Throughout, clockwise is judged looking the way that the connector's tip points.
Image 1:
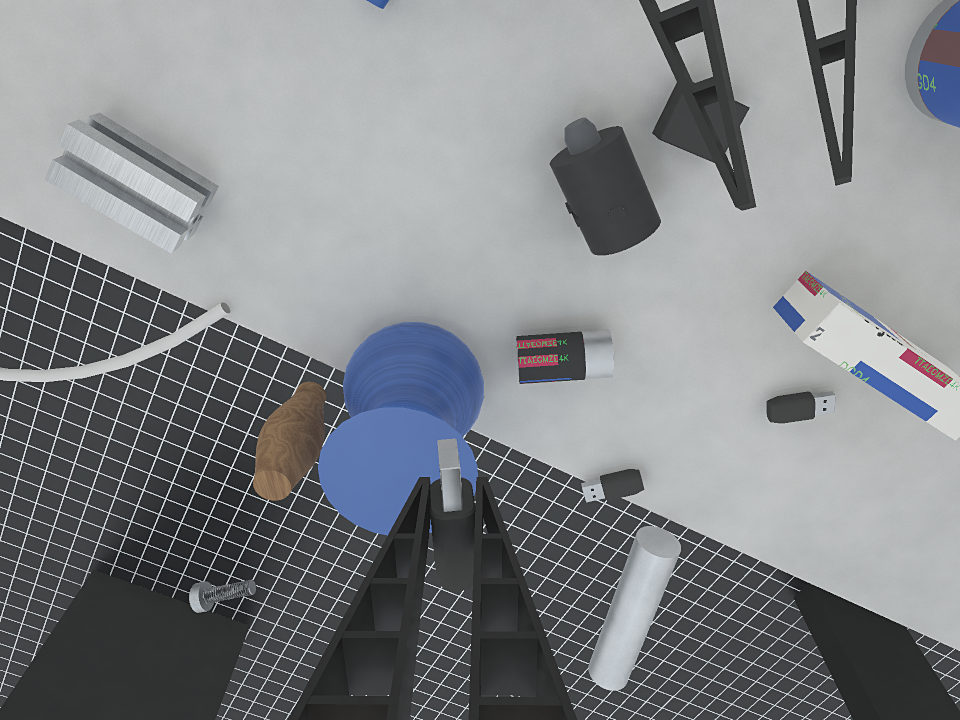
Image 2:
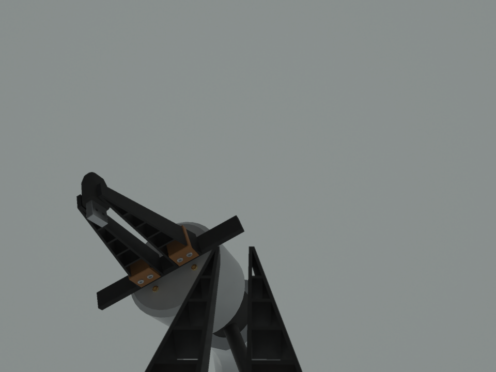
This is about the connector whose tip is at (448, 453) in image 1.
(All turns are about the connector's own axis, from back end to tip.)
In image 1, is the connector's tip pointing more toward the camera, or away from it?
toward
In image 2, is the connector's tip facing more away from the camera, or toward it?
toward
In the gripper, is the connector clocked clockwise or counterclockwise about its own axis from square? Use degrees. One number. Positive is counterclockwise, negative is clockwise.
-6.6
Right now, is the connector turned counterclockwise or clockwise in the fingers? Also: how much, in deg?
clockwise, 6.6 degrees
